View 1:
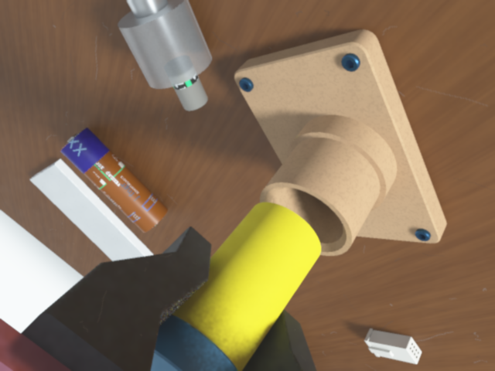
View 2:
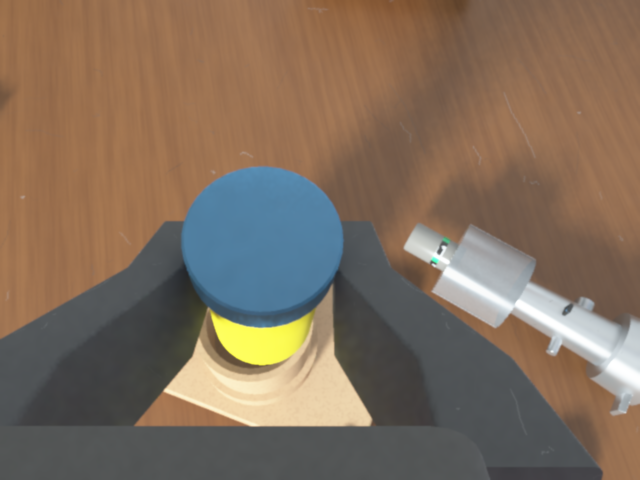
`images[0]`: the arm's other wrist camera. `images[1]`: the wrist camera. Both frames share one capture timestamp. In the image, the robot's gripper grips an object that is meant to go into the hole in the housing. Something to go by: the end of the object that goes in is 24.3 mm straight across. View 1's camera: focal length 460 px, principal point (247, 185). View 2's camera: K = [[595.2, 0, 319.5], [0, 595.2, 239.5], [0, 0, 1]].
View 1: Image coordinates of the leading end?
(284, 232)
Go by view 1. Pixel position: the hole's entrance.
(303, 220)
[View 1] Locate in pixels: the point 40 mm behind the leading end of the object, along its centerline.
(202, 341)
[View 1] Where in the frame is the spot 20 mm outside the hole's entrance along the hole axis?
(271, 269)
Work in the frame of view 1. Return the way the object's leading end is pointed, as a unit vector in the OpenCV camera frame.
[0.56, -0.63, 0.53]
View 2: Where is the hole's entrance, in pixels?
(252, 320)
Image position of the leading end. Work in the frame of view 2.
(263, 315)
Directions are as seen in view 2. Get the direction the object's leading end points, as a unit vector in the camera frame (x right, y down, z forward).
[-0.09, 0.38, 0.92]
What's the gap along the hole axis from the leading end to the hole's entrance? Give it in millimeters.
8.8 mm
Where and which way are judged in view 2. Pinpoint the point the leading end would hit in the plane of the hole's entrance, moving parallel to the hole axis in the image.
(265, 324)
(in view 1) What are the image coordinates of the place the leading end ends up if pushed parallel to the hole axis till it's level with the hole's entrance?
(298, 212)
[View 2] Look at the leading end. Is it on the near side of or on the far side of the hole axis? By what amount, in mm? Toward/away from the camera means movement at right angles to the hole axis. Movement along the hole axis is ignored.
Near side, 2.0 mm
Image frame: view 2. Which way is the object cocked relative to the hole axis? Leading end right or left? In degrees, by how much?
Left, 3°
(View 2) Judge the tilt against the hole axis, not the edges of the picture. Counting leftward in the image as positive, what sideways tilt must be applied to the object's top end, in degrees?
3°
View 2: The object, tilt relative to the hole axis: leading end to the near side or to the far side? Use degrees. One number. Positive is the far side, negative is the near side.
1
